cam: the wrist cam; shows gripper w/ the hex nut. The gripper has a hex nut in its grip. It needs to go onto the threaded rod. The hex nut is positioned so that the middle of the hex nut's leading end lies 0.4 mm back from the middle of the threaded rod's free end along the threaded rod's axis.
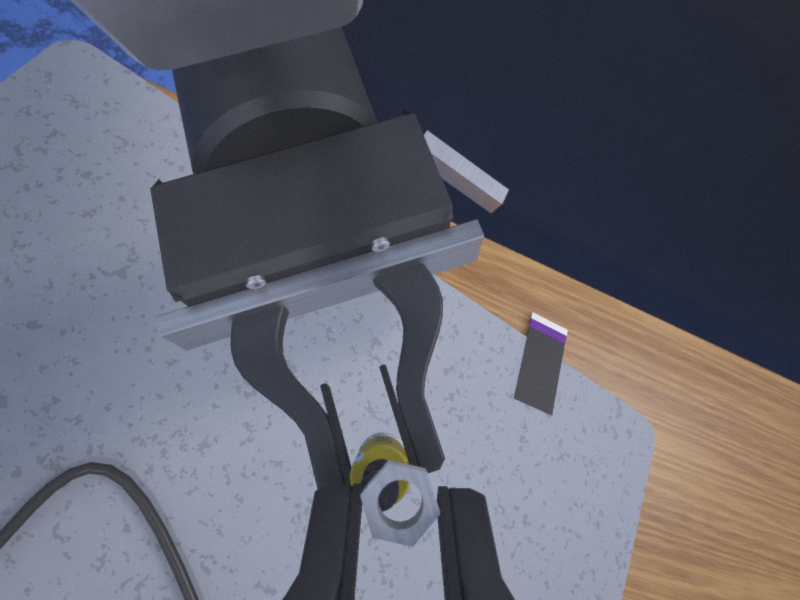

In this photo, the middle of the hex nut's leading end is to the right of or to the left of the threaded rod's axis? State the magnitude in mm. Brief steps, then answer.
Leading end at (399, 498), threaded rod at (378, 491)
Gap along the axis ≈ 0.4 mm
Pushed straight on, it lands at (399, 497)
Its miss has a component of 20.9 px to the right
Scale that way ≈ 5.14 px/mm
Offset = 20.9 / 5.14 = 4.1 mm
So: 4.1 mm right
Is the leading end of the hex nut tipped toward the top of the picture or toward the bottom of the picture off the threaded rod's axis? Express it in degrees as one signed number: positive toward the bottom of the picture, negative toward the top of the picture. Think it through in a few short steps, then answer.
Leading end at (399, 498)
10 mm back along its center line: (400, 508)
If it were straight, that would be at (401, 510)
The difference has a component of 2.4 px toward the top of the picture
At about 6.12 px/mm, that's 2.4 / 6.12 = 0.4 mm
Its rear end leans asin(0.4 / 10) = 2° that way, so its leading end points toward the bottom of the picture
So: 2
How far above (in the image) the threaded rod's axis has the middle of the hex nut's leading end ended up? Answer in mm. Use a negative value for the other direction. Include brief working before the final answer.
Leading end at (399, 498), threaded rod at (378, 491)
Gap along the axis ≈ 0.4 mm
Pushed straight on, it lands at (399, 497)
Its miss has a component of 6.0 px toward the bottom of the picture
Scale that way ≈ 5.43 px/mm
Offset = 6.0 / 5.43 = 1.1 mm
So: -1.1
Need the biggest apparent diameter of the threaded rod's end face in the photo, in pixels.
42
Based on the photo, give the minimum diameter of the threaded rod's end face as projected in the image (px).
39
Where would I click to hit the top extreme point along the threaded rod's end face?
(379, 471)
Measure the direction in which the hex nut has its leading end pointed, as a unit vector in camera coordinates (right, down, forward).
[-0.01, 0.22, 0.97]
